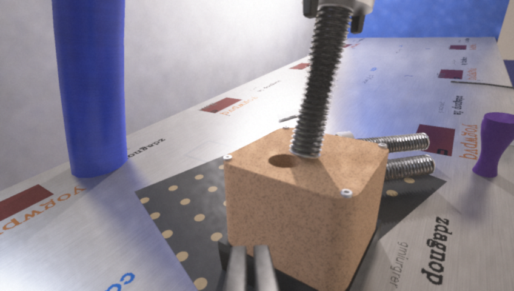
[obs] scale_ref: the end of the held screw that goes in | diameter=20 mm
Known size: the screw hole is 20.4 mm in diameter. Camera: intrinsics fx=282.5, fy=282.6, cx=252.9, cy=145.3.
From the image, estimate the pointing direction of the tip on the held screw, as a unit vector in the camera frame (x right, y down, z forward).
[-0.16, 0.96, 0.25]
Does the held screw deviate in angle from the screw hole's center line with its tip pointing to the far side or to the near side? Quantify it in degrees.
near side, 9 degrees
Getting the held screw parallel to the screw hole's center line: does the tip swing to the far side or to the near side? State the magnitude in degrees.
far side, 9 degrees
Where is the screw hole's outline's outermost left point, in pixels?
[268, 159]
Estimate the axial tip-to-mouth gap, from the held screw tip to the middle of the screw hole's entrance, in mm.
3.0 mm
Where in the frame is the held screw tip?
[304, 154]
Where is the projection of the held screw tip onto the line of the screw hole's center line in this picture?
[284, 156]
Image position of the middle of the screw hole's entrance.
[284, 160]
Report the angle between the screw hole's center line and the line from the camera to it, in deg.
65 degrees
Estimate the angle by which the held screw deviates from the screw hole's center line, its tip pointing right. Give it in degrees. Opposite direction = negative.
-9
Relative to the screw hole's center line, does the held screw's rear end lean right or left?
right
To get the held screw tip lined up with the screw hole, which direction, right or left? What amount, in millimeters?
left, 11.6 mm
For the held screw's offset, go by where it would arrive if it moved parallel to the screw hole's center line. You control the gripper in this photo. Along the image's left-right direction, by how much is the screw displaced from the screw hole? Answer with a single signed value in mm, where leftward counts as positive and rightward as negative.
-11.6 mm
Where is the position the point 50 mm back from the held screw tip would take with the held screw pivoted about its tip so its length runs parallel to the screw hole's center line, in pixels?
[308, 70]
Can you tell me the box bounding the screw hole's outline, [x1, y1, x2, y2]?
[268, 154, 301, 168]
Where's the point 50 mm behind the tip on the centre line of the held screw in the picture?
[322, 71]
